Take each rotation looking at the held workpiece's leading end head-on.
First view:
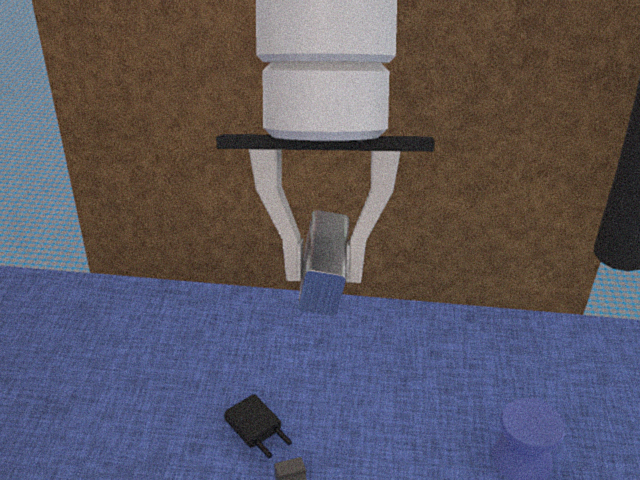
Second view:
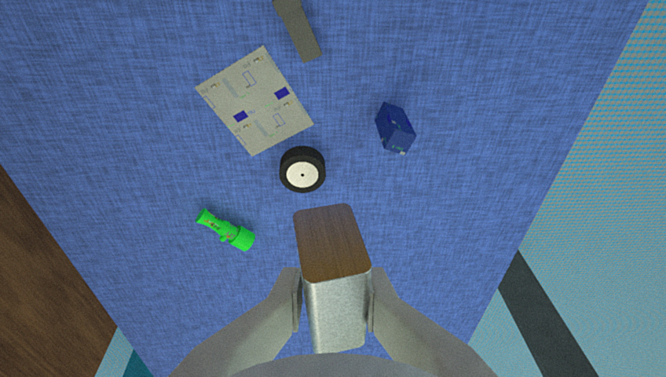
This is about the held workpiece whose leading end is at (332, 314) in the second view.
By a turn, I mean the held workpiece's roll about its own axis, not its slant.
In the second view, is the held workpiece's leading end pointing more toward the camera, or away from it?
Away
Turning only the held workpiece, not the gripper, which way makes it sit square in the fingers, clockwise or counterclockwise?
Counterclockwise
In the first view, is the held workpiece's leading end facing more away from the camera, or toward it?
Toward
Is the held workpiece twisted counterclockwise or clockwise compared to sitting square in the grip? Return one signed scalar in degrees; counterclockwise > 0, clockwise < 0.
-12
